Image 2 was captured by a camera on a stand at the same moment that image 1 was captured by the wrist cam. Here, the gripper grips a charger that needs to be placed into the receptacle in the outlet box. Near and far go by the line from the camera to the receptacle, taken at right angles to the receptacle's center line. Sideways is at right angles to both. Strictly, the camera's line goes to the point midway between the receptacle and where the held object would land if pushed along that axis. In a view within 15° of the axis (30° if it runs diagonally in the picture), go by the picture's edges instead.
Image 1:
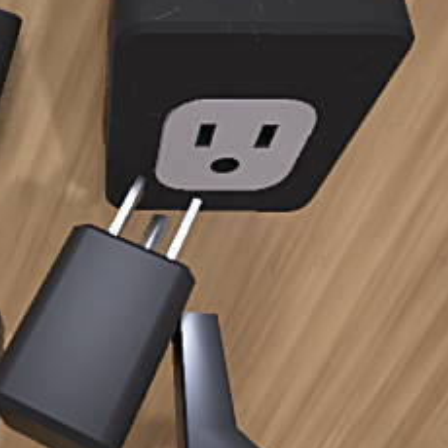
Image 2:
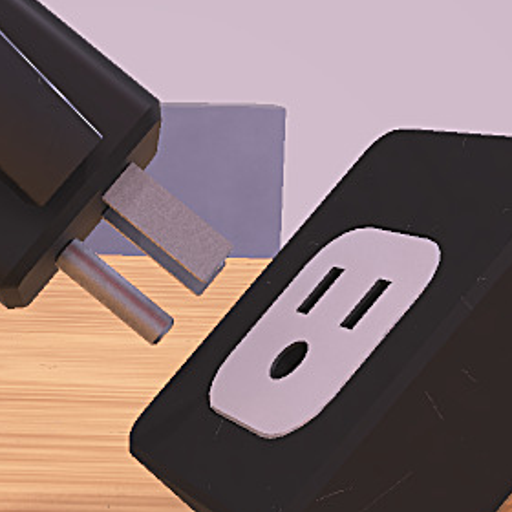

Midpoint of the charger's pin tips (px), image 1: [165, 206]
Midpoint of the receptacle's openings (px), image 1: [230, 150]
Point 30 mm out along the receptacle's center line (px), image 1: [242, 276]
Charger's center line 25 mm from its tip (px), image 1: [118, 300]
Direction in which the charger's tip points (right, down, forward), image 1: [0.44, -0.82, 0.36]
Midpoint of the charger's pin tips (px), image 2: [192, 301]
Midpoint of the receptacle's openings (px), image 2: [317, 326]
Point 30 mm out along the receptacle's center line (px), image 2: [164, 172]
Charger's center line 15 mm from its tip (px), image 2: [109, 232]
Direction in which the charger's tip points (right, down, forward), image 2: [0.77, 0.64, -0.05]
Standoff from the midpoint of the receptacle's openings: 10.1 mm
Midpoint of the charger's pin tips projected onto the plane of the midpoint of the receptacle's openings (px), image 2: [240, 348]
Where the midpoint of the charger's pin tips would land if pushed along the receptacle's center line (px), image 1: [164, 167]
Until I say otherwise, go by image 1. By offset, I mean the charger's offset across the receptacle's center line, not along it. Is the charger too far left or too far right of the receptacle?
left
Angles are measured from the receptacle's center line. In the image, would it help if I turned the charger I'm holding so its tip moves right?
No
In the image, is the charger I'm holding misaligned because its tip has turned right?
Yes
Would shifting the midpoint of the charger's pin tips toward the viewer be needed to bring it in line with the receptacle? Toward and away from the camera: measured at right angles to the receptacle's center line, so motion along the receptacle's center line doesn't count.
Yes
